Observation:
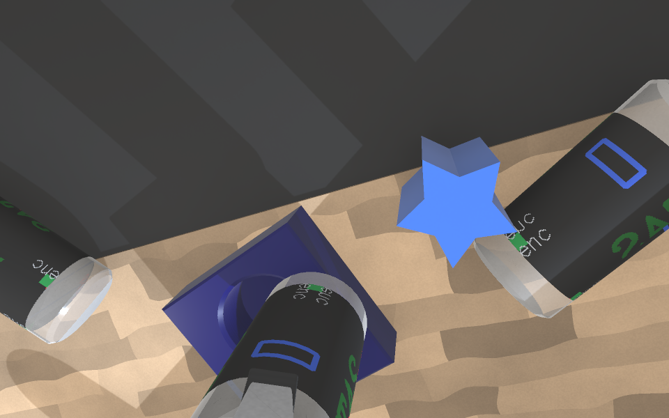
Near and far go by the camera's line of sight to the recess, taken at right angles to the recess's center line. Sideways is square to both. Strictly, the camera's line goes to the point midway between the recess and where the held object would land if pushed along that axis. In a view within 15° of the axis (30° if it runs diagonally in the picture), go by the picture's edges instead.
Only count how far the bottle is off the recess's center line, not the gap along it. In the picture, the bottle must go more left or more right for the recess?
More left
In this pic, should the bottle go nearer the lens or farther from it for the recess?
Farther
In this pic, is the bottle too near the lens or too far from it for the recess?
Too near
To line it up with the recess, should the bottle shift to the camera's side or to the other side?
the other side
